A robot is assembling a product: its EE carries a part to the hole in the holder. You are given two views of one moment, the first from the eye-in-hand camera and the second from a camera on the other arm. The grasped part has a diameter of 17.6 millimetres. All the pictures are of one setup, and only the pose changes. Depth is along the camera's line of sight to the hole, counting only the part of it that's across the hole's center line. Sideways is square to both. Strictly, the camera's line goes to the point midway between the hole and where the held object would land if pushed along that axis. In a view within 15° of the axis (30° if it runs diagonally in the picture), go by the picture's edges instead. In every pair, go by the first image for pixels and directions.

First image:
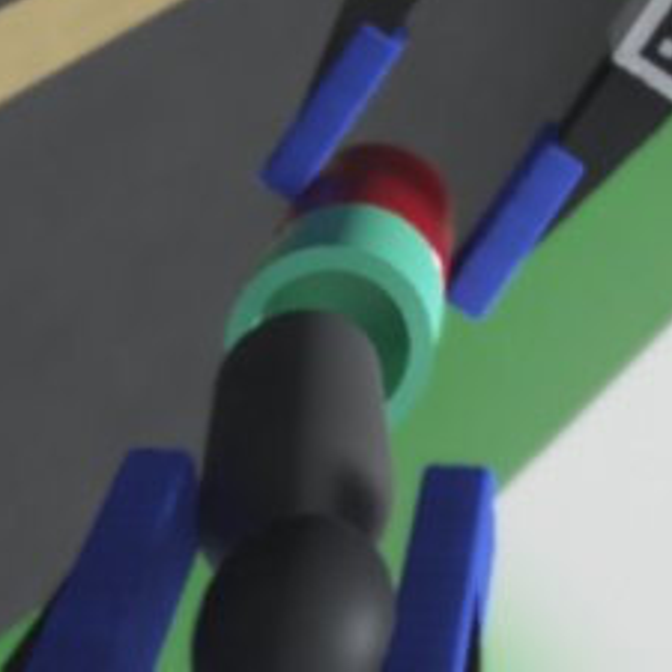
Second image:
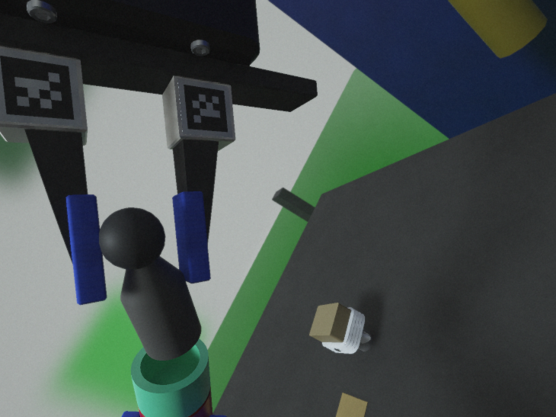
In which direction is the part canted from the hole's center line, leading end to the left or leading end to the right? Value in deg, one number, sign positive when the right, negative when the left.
-10
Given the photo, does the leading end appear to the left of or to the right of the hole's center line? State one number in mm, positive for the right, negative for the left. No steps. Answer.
-1.9
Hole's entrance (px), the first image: (329, 348)

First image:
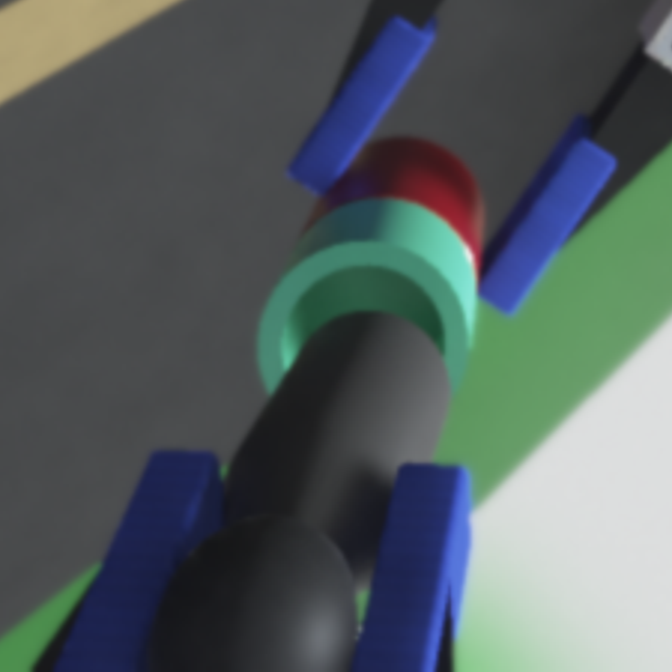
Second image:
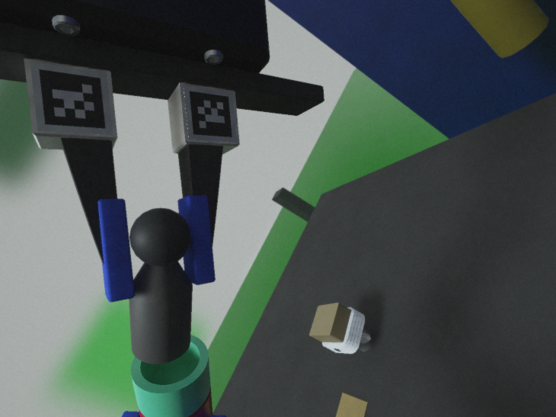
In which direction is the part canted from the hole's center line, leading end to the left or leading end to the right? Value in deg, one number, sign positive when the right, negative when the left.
+6
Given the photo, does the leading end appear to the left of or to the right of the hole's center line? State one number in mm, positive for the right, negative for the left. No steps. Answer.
+2.0
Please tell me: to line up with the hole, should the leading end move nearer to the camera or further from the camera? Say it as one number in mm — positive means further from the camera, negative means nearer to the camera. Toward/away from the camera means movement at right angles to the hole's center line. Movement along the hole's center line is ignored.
-1.0
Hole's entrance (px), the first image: (364, 344)

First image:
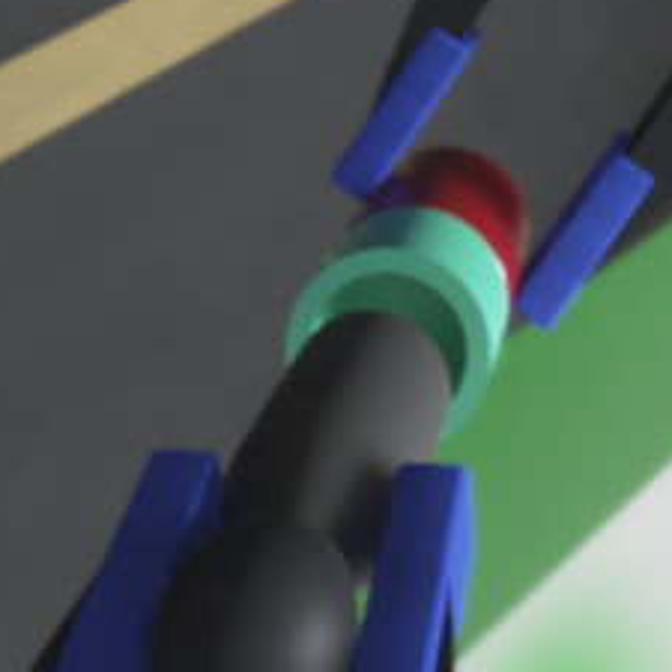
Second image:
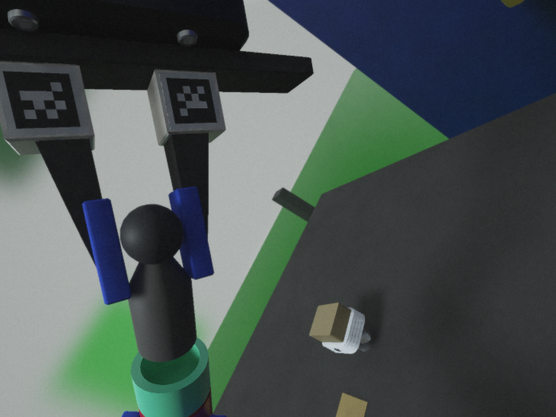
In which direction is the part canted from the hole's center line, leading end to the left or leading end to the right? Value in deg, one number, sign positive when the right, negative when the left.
0
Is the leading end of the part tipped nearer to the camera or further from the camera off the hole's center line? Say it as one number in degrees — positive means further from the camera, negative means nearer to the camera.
0
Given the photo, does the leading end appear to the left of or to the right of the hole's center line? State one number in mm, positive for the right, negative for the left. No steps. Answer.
0.0
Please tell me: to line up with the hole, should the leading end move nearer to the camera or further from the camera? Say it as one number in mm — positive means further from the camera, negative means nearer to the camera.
0.0
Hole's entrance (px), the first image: (388, 351)

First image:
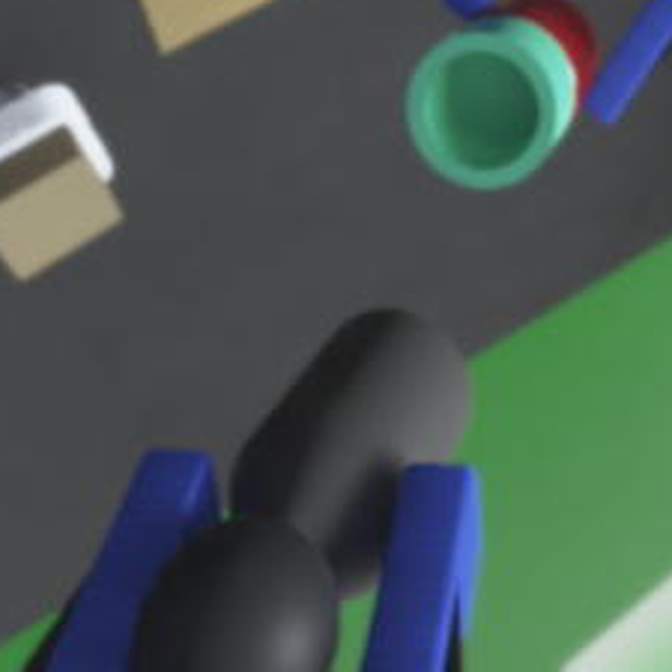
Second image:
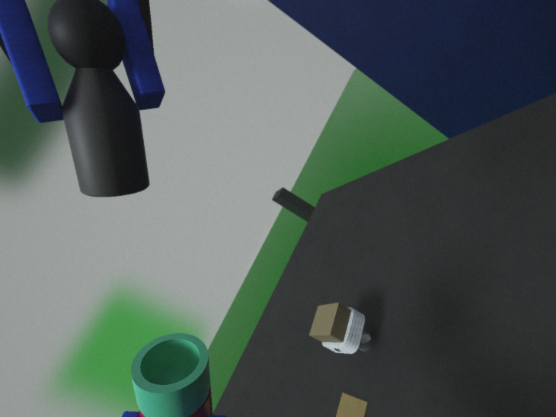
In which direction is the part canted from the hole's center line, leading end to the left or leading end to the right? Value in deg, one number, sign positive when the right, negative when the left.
0
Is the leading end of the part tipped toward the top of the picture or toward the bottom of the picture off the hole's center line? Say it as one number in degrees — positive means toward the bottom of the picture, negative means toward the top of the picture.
-1
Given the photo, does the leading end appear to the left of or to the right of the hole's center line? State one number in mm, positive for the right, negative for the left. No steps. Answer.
+5.0
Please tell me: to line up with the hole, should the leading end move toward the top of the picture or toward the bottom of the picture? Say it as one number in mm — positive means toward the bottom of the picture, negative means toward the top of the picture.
-14.4
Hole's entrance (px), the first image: (481, 110)

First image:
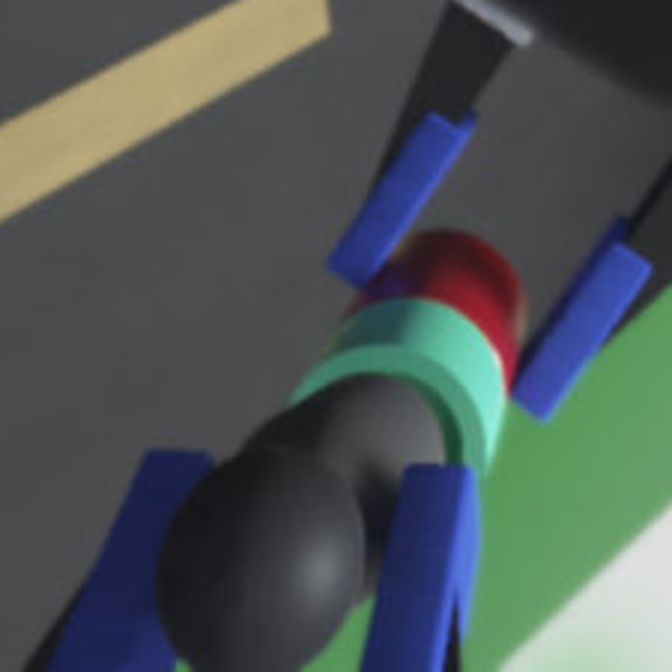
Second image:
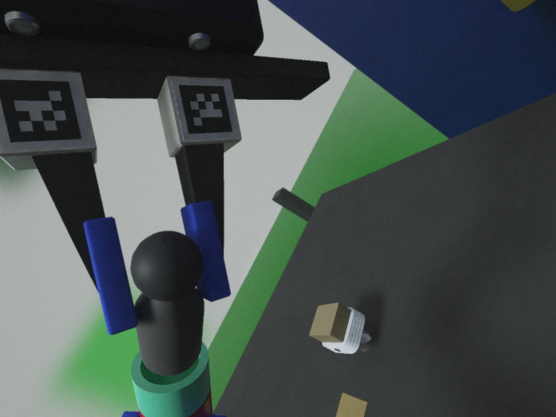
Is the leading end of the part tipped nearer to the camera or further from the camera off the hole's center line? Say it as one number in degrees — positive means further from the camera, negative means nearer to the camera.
+17
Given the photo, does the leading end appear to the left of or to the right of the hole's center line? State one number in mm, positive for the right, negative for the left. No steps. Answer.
-1.5
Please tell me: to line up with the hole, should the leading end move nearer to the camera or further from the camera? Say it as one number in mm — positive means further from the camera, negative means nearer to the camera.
+2.9
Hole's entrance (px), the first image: (383, 450)
